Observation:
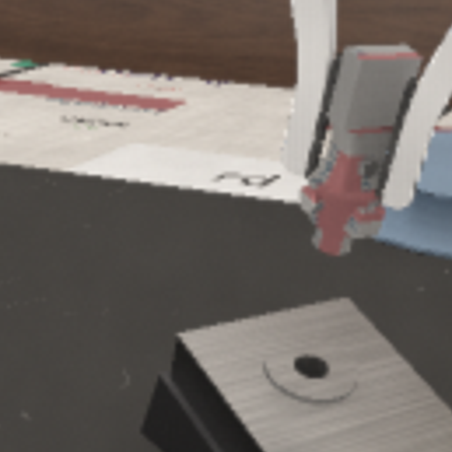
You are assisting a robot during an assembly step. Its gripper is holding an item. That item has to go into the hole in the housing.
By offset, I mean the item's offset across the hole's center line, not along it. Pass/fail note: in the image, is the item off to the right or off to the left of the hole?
Off to the left
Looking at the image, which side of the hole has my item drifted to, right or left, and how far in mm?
Left, 2 mm
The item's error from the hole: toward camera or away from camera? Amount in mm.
Away from camera, 2 mm.
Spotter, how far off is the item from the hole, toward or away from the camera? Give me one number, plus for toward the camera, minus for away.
-2 mm
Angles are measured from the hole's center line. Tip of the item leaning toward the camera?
Yes
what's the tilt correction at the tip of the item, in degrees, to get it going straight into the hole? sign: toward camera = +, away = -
-2°
